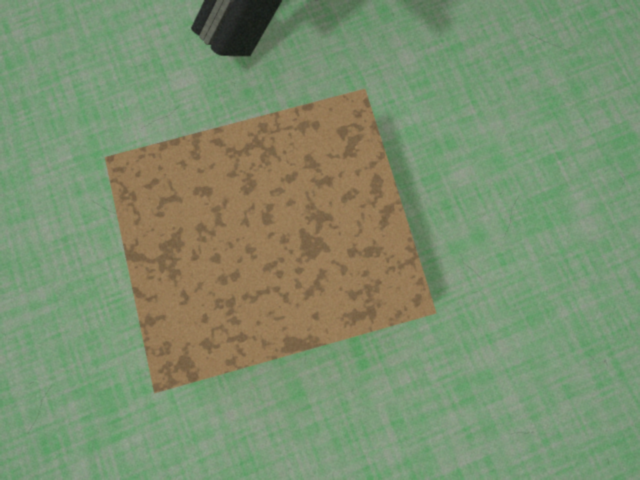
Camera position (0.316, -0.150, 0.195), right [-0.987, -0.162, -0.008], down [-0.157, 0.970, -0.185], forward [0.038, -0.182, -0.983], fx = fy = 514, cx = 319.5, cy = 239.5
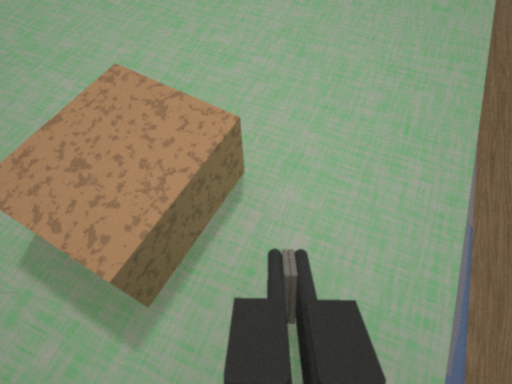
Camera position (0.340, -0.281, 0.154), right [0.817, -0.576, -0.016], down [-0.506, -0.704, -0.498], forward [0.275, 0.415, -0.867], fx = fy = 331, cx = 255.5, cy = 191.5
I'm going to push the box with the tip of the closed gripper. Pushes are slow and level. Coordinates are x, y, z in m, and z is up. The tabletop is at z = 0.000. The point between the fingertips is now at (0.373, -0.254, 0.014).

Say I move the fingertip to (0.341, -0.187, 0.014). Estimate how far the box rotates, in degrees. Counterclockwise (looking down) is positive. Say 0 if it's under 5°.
0

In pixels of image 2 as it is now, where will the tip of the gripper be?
(150, 198)

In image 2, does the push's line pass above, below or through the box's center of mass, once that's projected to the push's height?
Through it

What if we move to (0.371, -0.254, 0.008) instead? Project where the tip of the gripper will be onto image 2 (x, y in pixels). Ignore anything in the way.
(283, 277)

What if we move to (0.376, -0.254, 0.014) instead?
(293, 266)

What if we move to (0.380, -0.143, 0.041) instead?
(166, 69)
